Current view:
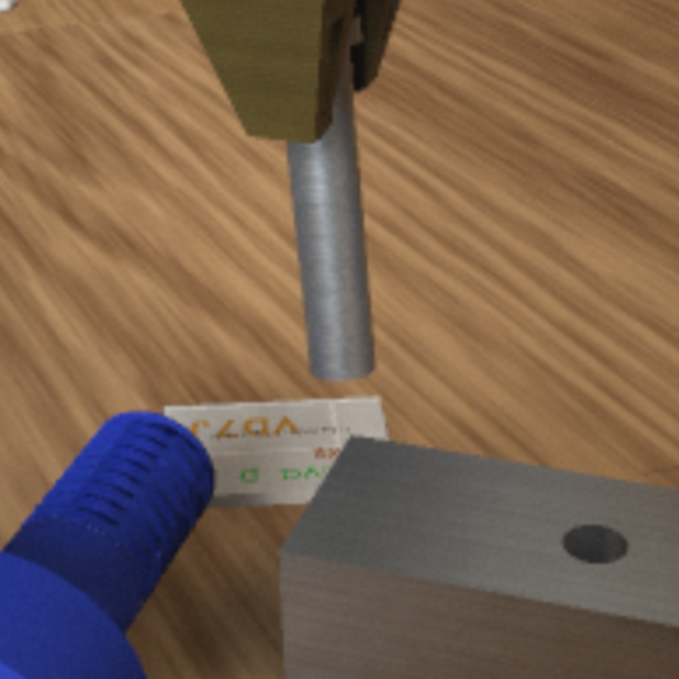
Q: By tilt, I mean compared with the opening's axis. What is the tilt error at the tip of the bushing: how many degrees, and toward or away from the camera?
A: 8.7° toward the camera

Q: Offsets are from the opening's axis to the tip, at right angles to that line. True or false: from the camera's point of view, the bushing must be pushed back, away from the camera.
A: True

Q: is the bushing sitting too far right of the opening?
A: no

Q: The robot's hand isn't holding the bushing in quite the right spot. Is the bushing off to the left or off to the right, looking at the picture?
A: It's off to the left.

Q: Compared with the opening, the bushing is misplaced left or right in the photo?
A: Left

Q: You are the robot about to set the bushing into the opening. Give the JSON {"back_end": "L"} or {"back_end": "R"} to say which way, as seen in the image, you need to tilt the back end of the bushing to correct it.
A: {"back_end": "R"}

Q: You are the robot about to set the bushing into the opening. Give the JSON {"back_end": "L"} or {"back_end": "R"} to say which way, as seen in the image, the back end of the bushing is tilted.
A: {"back_end": "L"}
